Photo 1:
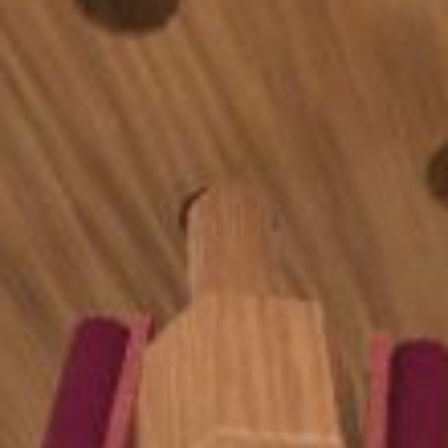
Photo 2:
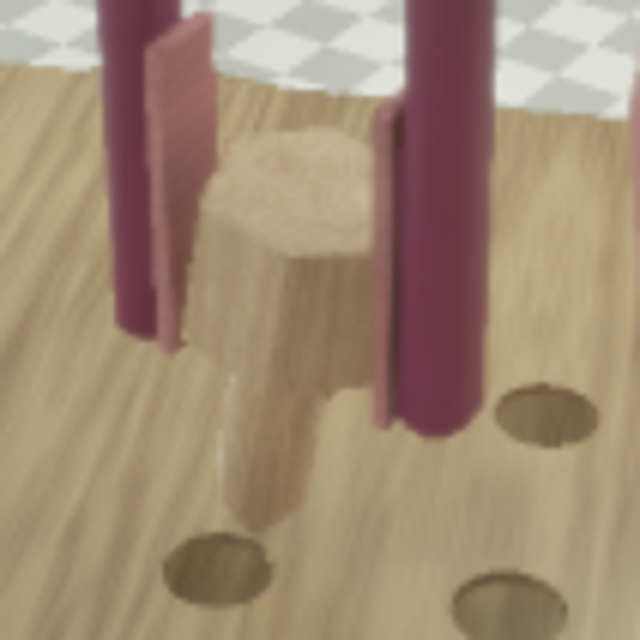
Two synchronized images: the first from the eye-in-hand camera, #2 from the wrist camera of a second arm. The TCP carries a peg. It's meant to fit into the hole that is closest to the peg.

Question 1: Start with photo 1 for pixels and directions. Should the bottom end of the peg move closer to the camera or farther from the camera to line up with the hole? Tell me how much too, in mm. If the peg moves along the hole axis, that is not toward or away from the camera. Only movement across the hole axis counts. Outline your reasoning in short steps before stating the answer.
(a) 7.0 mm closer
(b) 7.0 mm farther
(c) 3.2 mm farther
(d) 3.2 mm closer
Photo 1: tip at [227, 186], hole at [228, 224]
Photo 2: tip at [254, 522], hole at [219, 569]
Let g be the gap along the axis, d the offset away from photo 1's camera, and s the offset to the right in photo 1
s ≈ -0.9 mm
In photo 1 it looks -4.3 mm out along the axis: 0.65 g + 0.76 d = -4.3
In photo 2 it looks 4.9 mm out along the axis: 0.75 g - 0.48 d - 0.45 s = 4.9
Solving: g = 1.5 mm, d = -7.0 mm
=> b
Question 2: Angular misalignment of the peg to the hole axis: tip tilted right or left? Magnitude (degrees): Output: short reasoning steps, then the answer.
Tip at [227, 186]
30 mm back along its center line: [245, 374]
If it were straight, that would be at [192, 369]
The difference has a component of 53.2 px right
At about 9.85 px/mm, that's 53.2 / 9.85 = 5.4 mm
Its back end leans asin(5.4 / 30) = 10° that way, so its tip points left
=> Left, 10°
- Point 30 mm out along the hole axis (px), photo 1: [194, 405]
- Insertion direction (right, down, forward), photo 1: [0.09, -0.73, 0.67]
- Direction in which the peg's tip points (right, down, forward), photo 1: [-0.09, -0.75, 0.65]
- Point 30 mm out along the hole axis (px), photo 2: [210, 341]
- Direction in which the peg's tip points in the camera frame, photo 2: [-0.10, 0.80, 0.59]
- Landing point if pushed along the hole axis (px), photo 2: [254, 533]
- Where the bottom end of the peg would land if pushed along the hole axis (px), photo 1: [228, 178]
